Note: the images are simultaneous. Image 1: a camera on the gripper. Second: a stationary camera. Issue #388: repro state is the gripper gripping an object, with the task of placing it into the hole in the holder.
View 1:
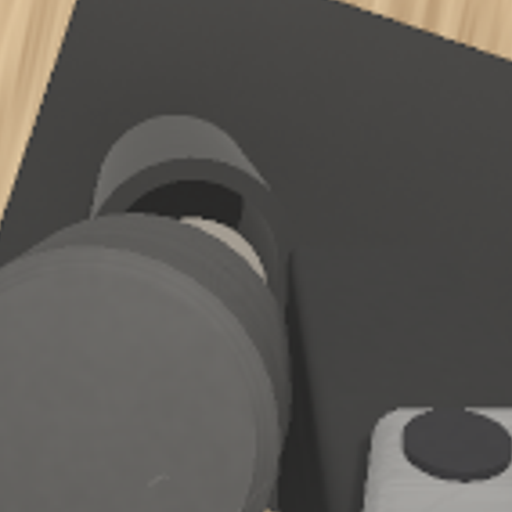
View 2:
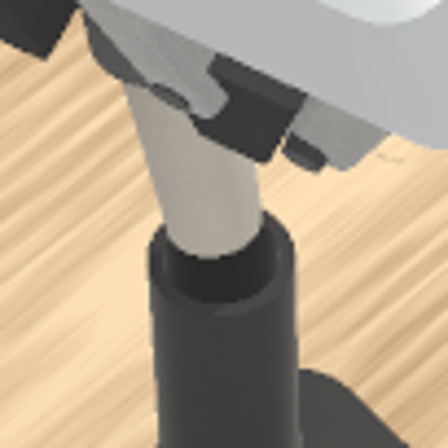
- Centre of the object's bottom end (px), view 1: x=193, y=291
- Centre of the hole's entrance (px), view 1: x=191, y=266
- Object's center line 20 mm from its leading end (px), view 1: x=157, y=341
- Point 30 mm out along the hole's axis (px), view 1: x=208, y=339
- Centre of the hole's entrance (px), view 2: x=221, y=257
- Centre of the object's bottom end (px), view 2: x=214, y=221
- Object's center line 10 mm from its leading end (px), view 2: x=200, y=158
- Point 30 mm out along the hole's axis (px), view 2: x=213, y=80
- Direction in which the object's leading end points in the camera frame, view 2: [0.10, 0.65, 0.75]
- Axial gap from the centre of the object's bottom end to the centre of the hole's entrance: 7.1 mm
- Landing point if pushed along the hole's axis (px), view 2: x=216, y=261
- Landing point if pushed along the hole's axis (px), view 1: x=190, y=276

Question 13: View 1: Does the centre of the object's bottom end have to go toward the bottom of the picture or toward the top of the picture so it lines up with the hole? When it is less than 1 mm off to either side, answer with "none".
none

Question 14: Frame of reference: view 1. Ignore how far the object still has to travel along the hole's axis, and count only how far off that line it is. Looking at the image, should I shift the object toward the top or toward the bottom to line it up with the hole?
Shift it toward the top of the image.
